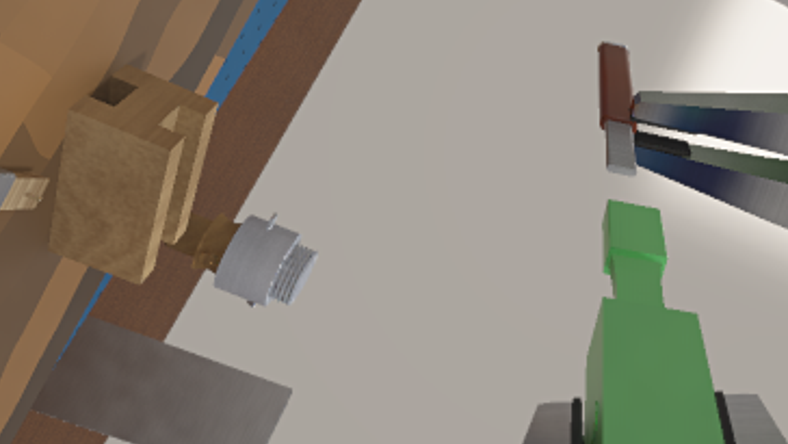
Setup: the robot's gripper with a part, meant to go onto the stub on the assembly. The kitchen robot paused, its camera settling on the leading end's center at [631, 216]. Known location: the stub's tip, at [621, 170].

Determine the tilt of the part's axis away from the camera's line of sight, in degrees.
28
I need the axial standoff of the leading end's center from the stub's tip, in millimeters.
25
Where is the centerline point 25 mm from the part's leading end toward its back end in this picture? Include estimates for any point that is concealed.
[635, 272]
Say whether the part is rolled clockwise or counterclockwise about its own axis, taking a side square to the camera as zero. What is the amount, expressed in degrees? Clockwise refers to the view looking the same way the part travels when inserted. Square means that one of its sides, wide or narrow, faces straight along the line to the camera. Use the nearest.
18° clockwise
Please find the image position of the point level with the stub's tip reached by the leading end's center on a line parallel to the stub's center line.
[627, 171]
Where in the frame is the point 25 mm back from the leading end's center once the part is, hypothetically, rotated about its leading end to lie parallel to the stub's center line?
[635, 272]
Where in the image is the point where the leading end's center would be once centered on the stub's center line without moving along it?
[625, 215]
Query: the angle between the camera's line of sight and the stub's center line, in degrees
25
